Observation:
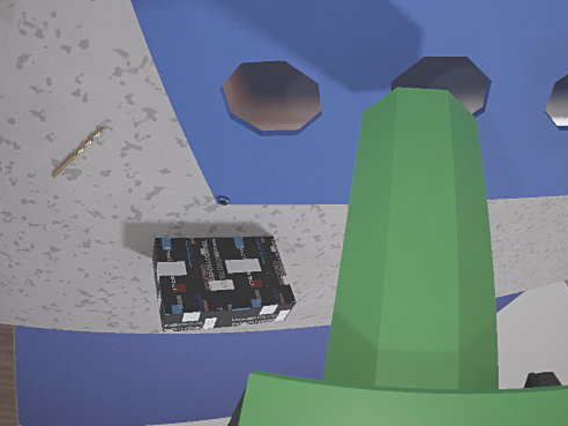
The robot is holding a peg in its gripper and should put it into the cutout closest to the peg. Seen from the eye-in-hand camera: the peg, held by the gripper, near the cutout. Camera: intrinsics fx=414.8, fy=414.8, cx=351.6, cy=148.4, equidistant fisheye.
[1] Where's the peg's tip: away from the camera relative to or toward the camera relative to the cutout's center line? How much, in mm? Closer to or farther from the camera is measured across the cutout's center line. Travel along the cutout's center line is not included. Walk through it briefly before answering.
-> Tip at (418, 130), cutout at (440, 97)
Gap along the axis ≈ 25.4 mm
Pushed straight in, it lands at (411, 84)
Its miss has a component of 18.3 px toward the camera
Scale that way ≈ 1.88 px/mm
Offset = 18.3 / 1.88 = 9.7 mm
=> toward, 9.7 mm
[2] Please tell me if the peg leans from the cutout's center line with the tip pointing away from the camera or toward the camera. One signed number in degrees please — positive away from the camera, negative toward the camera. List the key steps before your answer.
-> Tip at (418, 130)
50 mm back along its center line: (415, 257)
If it were straight, that would be at (434, 259)
The difference has a component of 3.9 px toward the camera
At about 1.61 px/mm, that's 3.9 / 1.61 = 2.4 mm
Its tail end leans asin(2.4 / 50) = 3° that way, so its tip points away from the camera
=> 3
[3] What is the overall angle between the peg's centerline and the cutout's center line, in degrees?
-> 6 degrees
